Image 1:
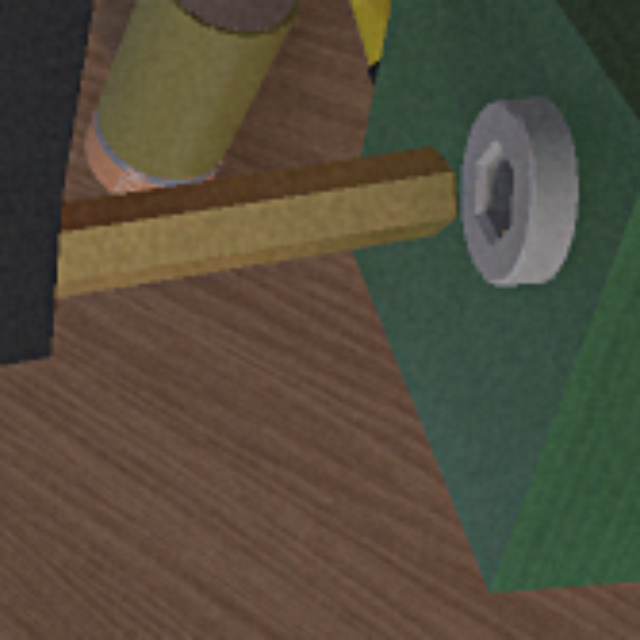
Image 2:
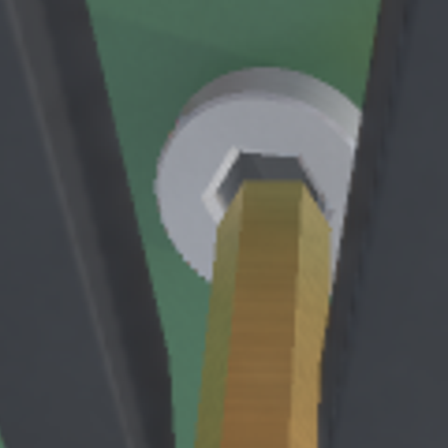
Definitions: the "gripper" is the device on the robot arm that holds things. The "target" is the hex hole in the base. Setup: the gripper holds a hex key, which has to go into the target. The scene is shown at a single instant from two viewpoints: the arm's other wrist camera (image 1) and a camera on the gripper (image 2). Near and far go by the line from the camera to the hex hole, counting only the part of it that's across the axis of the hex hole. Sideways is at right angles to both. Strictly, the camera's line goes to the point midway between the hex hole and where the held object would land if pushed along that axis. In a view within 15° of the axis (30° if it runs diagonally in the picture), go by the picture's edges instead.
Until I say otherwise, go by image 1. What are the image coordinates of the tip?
(440, 190)
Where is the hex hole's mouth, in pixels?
(493, 193)
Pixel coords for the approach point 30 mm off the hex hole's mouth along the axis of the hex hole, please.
(210, 207)
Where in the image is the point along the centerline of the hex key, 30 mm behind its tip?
(161, 234)
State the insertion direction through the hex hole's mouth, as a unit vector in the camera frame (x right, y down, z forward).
[0.99, -0.07, 0.10]
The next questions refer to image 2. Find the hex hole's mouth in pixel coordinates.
(267, 205)
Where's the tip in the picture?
(274, 223)
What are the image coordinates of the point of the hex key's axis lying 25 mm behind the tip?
(262, 399)
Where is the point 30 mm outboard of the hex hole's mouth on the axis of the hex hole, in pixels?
(182, 408)
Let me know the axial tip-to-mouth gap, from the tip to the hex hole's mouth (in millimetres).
7 mm
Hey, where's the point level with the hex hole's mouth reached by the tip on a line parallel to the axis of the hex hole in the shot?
(291, 181)
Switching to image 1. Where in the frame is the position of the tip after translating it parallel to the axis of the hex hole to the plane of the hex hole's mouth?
(505, 187)
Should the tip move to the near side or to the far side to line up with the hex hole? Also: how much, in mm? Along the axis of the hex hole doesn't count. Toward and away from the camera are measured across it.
far side, 3 mm
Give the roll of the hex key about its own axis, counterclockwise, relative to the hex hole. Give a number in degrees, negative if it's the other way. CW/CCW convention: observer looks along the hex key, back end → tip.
0.0
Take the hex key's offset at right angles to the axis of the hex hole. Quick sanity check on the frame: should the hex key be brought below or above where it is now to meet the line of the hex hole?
Below
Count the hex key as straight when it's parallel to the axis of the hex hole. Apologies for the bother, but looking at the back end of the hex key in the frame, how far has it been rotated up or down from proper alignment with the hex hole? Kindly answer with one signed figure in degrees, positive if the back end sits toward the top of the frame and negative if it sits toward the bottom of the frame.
-5.6°
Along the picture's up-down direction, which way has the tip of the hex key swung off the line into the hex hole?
Upward
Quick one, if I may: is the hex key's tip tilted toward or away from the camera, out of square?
Away
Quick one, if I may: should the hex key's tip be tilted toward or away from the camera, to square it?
Toward
